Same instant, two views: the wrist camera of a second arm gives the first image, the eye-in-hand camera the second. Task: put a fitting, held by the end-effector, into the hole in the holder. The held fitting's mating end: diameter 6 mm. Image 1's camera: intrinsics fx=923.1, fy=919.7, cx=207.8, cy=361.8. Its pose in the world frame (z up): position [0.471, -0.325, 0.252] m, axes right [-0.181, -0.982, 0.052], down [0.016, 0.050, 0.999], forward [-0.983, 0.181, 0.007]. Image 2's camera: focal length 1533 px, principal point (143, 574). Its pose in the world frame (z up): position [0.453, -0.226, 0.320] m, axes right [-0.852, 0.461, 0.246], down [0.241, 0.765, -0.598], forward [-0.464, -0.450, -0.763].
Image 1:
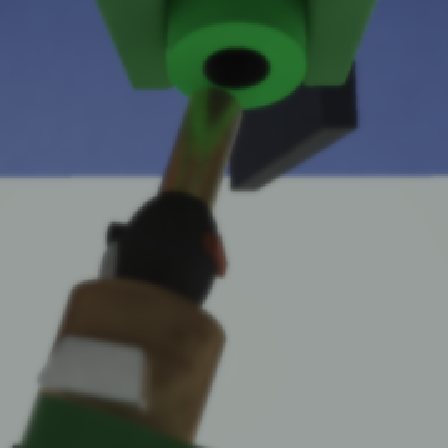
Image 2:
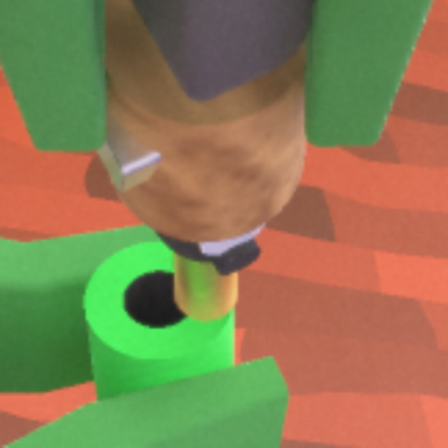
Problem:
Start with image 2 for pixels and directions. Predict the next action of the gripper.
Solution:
Swing the fitting's tail end 15° away from the viewer, pivoting on its tip. Shift the fitting 0.46 cm to the left and 0.09 cm away from the viewer. Then slide it straight in.
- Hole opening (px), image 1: (236, 68)
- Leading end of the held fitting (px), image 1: (216, 105)
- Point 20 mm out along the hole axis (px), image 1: (236, 244)
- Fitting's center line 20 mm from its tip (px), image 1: (165, 264)
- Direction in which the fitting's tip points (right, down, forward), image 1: [0.25, -0.89, 0.37]
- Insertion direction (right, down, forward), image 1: [0.01, -0.95, 0.32]
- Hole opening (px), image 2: (158, 299)
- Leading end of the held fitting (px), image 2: (206, 293)
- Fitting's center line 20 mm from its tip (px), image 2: (205, 190)
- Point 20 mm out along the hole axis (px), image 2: (149, 147)
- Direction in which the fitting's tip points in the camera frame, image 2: [0.04, 0.25, 0.97]
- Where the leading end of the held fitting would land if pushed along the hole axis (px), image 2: (206, 303)
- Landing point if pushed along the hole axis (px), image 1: (216, 92)
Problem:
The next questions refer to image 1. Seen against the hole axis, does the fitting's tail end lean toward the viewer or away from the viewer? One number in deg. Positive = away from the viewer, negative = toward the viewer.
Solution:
-4
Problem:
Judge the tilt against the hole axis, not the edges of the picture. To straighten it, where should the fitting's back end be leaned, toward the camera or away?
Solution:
It should be leaned away from the camera.
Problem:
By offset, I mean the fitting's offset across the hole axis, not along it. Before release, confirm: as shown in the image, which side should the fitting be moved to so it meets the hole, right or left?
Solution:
Right
